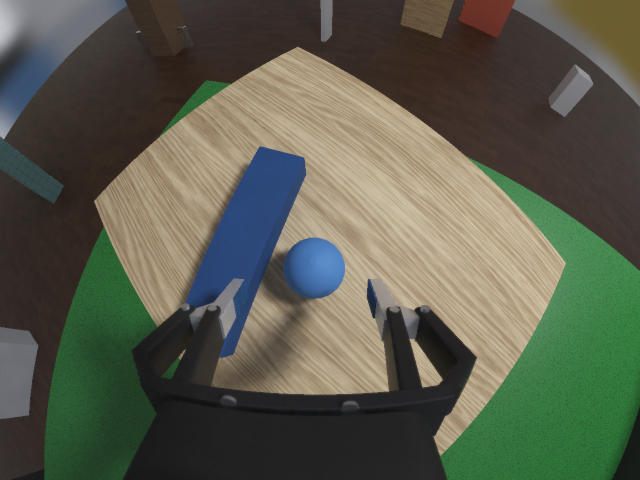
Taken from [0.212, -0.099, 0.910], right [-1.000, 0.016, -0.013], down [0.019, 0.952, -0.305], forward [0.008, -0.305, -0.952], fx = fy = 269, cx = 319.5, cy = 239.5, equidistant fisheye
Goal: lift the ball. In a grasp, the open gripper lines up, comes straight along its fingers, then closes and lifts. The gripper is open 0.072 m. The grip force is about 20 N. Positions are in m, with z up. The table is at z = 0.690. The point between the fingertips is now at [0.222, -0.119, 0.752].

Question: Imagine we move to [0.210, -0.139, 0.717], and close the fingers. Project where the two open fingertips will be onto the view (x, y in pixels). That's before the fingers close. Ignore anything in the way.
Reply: [276, 268] and [374, 267]

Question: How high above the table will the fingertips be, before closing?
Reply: 0.027 m

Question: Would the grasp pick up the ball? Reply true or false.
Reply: true

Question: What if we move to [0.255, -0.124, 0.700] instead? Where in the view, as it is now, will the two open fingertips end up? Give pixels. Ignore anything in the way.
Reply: [226, 290] and [313, 292]

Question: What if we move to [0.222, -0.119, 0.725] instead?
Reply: [257, 293] and [360, 293]

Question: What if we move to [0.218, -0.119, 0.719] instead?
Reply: [265, 294] and [365, 294]

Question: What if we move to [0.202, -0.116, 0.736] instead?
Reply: [283, 296] and [393, 294]

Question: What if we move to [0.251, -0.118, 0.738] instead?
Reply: [212, 292] and [318, 295]

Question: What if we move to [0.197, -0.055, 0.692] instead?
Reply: [298, 375] and [388, 373]

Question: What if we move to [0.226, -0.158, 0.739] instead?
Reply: [249, 234] and [354, 234]
